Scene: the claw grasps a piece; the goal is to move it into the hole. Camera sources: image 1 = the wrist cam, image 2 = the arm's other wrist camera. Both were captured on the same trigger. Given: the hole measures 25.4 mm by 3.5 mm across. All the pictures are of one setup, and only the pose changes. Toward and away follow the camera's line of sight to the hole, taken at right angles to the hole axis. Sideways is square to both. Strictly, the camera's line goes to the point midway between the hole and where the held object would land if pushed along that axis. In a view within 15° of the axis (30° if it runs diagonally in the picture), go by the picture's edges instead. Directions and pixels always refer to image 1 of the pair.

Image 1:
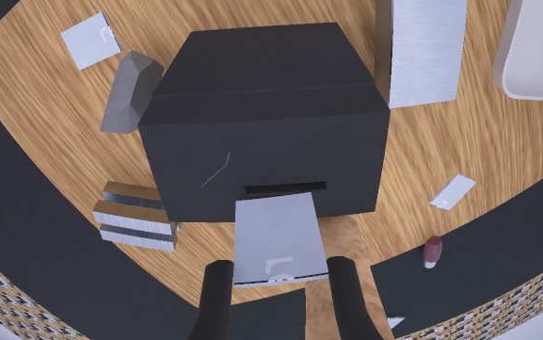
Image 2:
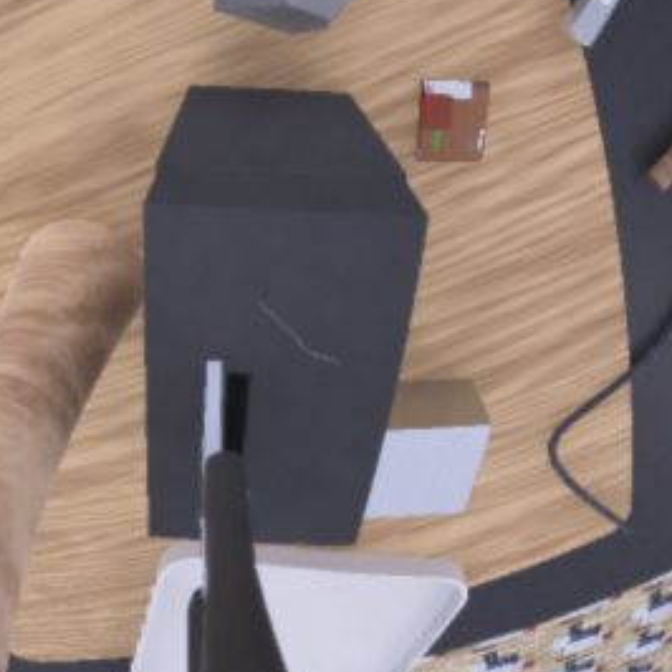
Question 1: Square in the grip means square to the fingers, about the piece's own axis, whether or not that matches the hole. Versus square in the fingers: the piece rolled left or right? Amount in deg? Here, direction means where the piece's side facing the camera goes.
5° left

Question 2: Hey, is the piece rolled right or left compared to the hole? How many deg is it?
3° left

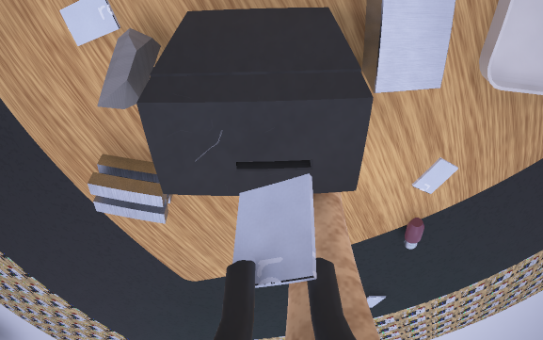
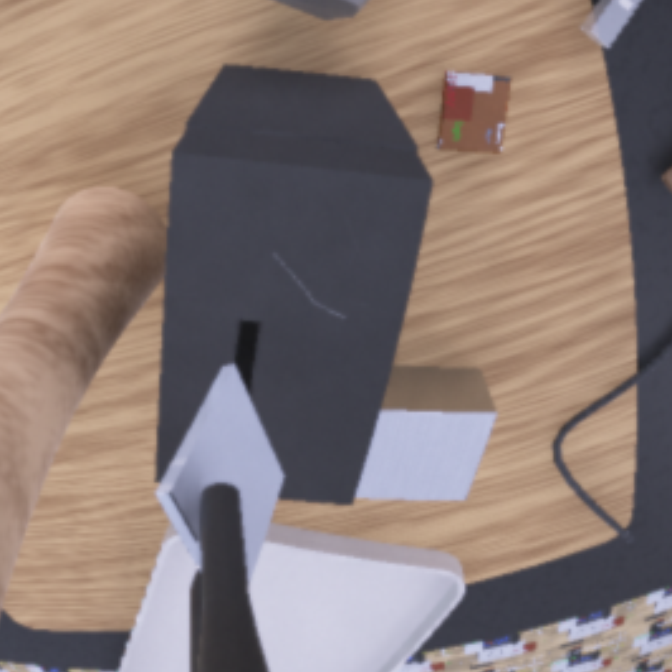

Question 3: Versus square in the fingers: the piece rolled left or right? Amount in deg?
28° left

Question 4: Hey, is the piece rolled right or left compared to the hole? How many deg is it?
28° left

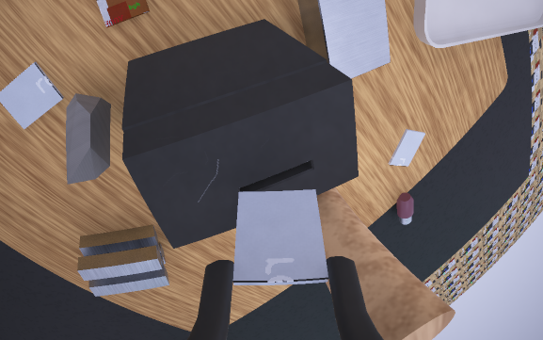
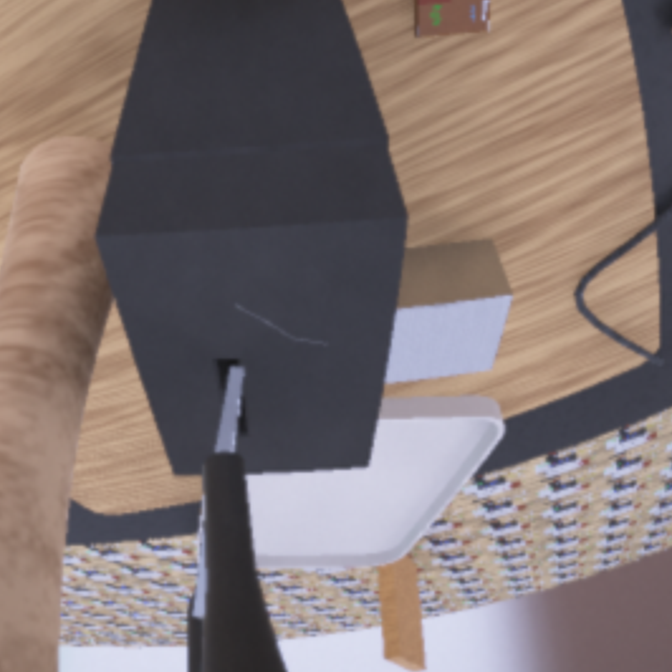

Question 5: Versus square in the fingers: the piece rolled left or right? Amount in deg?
0°

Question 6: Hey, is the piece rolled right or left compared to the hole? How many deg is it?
9° right

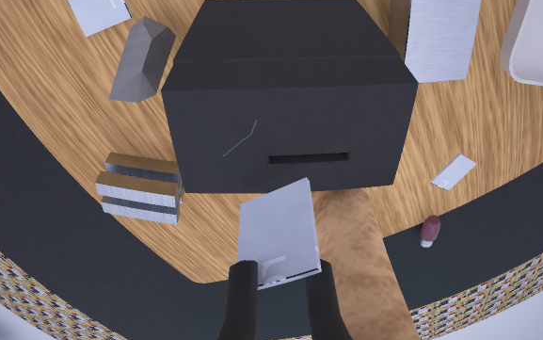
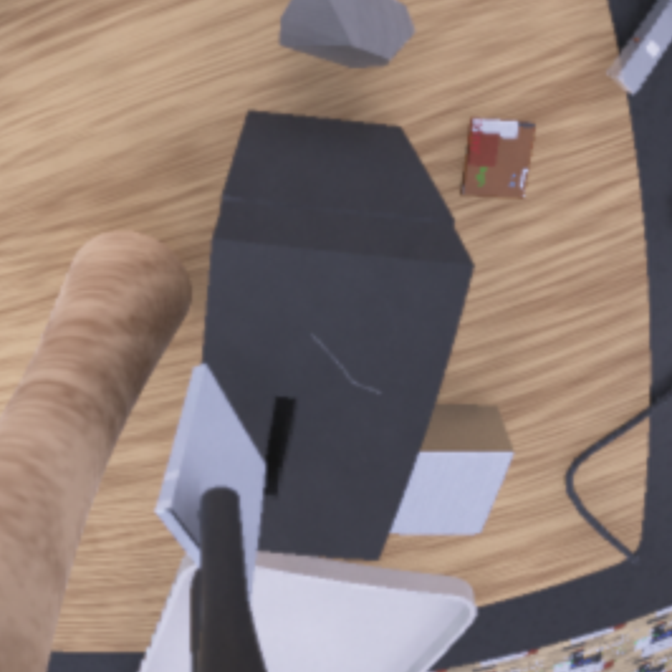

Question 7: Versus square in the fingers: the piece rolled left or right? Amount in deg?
30° left

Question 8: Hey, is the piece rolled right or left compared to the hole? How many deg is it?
30° left
